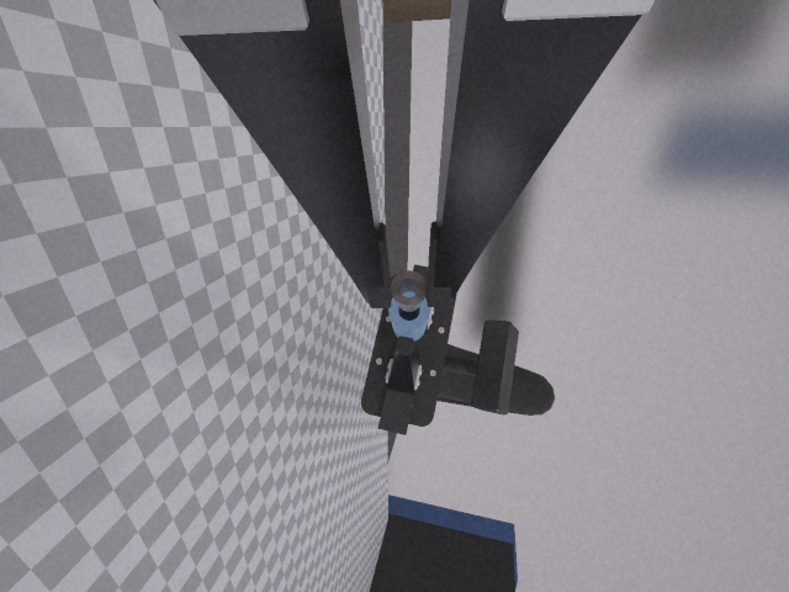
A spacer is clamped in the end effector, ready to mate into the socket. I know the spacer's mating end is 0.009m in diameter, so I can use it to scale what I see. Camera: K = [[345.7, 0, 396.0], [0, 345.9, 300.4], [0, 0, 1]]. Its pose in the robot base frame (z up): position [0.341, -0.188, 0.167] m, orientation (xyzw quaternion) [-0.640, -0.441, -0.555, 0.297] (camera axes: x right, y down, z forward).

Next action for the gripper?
It's lined up and straight, so guide it straight in.
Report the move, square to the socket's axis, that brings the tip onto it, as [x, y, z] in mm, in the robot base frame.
[0.0, 0.0, -0.1]
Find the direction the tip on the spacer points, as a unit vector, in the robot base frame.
[0.65, 0.75, -0.14]
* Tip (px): [409, 300]
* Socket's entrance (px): [409, 309]
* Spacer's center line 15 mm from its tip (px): [409, 289]
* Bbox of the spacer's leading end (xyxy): [397, 288, 421, 311]
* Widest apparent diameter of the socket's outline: 22 px
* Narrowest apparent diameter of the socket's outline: 21 px
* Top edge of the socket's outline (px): [409, 299]
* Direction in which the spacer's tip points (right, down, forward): [0.04, 0.24, 0.97]
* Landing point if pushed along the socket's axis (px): [409, 309]
